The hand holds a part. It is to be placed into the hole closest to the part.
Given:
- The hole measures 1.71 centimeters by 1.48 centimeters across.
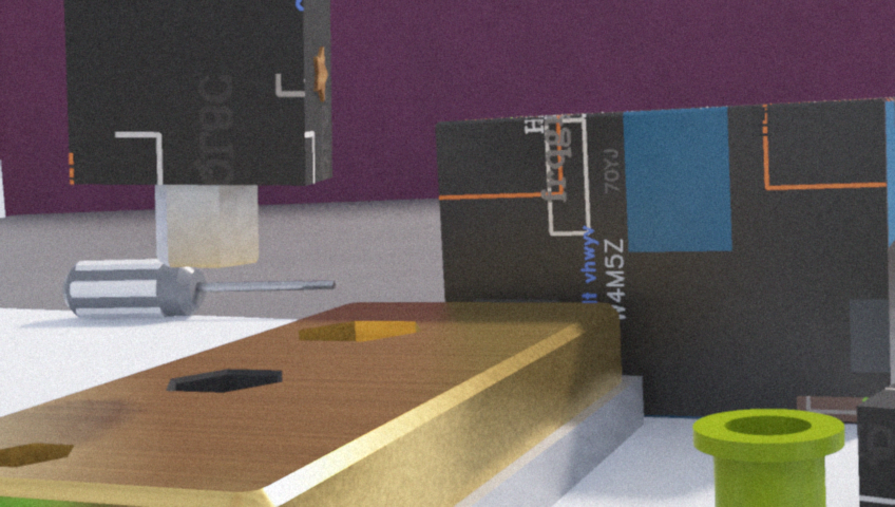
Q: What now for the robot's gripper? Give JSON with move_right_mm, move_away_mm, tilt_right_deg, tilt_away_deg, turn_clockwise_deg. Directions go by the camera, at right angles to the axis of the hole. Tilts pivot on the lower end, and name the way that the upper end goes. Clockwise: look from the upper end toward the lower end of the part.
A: {"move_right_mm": 1.3, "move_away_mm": 2.4, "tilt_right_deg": -3, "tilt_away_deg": 1, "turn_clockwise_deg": 16}
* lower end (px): [207, 262]
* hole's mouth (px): [225, 380]
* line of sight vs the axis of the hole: 80°
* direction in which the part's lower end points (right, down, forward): [0.00, 0.99, 0.11]
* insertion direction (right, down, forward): [0.05, 0.99, 0.10]
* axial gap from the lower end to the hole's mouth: 17.5 mm
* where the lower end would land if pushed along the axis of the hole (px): [216, 384]
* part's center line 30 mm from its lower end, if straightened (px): [192, 47]
